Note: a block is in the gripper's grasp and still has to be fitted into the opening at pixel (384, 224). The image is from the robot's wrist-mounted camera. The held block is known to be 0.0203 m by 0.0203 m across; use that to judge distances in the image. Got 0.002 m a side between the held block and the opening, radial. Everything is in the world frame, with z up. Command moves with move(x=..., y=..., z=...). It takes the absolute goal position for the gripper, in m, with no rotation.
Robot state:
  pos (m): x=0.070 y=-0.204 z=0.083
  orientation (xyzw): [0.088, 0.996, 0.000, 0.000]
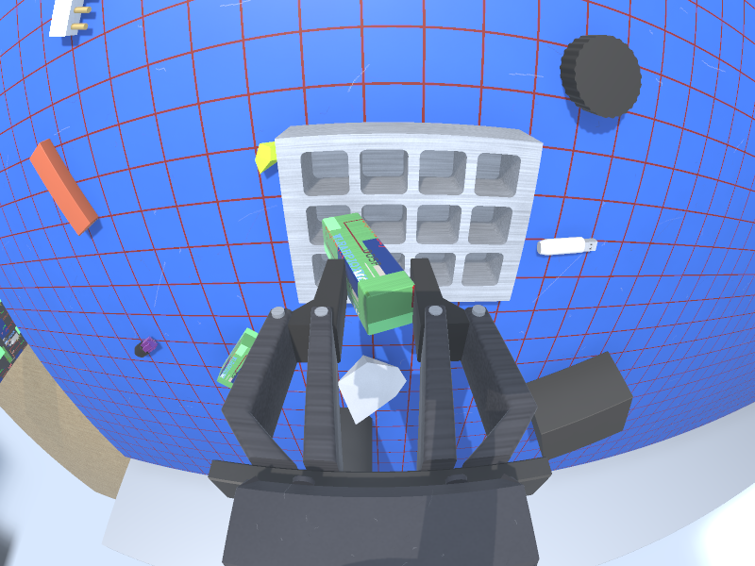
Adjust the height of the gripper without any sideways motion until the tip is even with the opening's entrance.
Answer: move(x=0.070, y=-0.204, z=0.077)
